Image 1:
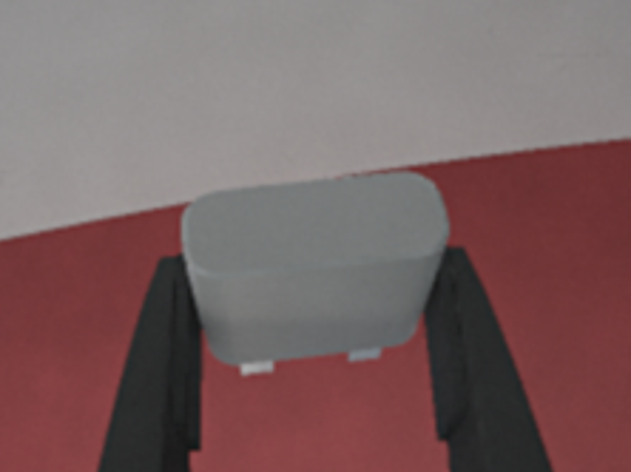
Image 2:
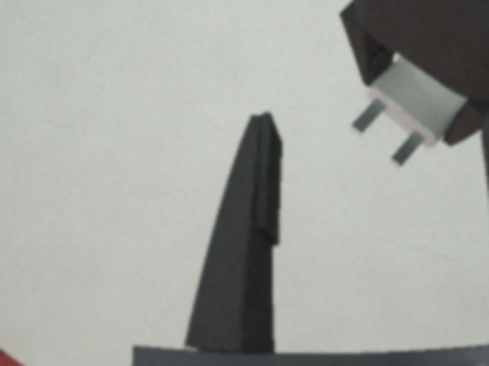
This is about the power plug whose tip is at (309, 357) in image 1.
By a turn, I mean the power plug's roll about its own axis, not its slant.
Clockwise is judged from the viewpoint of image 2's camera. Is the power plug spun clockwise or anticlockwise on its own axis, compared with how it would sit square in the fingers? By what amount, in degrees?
6 degrees clockwise
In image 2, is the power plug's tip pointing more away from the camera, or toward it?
Toward
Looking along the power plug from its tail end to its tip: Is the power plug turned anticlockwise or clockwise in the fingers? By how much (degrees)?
6 degrees anticlockwise
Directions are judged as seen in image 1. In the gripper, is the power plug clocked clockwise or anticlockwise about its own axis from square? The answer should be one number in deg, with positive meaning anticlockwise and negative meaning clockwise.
6
